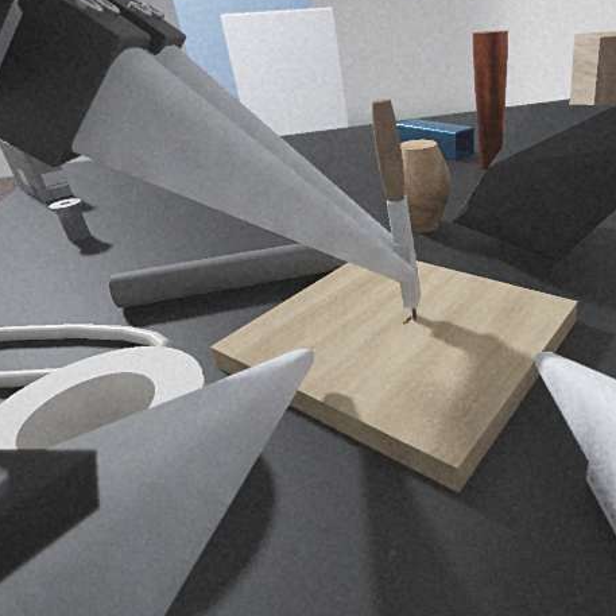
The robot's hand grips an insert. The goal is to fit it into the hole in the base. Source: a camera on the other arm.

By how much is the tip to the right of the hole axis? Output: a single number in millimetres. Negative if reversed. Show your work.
Tip at [415, 317], hole at [408, 319]
Gap along the axis ≈ 0.2 mm
Pushed straight in, it lands at [415, 317]
Its miss has a component of 7.0 px right
Scale that way ≈ 3.12 px/mm
Offset = 7.0 / 3.12 = 2.2 mm
Answer: 2.2
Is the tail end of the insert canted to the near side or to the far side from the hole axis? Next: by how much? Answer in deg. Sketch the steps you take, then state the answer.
If it were straight, the insert would be seen about 57° from end-on
It's seen about 58° from end-on
Its tail end leans 58 - 57 = 1° to the far side, so its tip points to the near side
Answer: far side, 1°
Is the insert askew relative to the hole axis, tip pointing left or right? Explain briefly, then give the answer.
Tip at [415, 317]
50 mm back along its center line: [391, 164]
If it were straight, that would be at [401, 164]
The difference has a component of 10.0 px left
At about 3.64 px/mm, that's 10.0 / 3.64 = 2.7 mm
Its tail end leans asin(2.7 / 50) = 3° that way, so its tip points right
Answer: right
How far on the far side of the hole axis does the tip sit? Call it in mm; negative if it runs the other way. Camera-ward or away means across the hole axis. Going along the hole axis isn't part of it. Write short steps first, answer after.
Tip at [415, 317], hole at [408, 319]
Gap along the axis ≈ 0.2 mm
Pushed straight in, it lands at [415, 317]
Its miss has a component of 1.3 px to the far side
Scale that way ≈ 1.73 px/mm
Offset = 1.3 / 1.73 = 0.8 mm
Answer: 0.8
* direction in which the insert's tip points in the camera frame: [0.12, 0.89, 0.45]
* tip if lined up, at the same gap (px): [408, 319]
